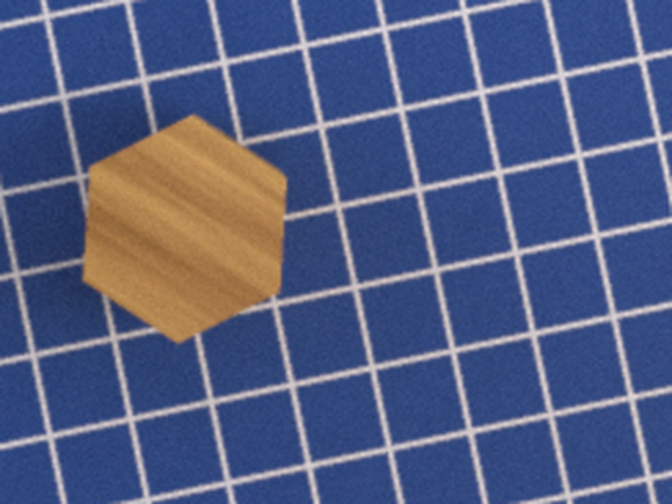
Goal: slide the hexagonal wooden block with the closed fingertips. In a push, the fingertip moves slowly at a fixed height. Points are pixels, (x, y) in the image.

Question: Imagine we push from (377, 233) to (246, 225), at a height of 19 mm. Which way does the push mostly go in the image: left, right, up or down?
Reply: left

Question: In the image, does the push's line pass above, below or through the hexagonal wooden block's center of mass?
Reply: Through it

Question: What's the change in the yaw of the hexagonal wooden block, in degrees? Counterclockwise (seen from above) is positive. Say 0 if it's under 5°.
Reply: 0
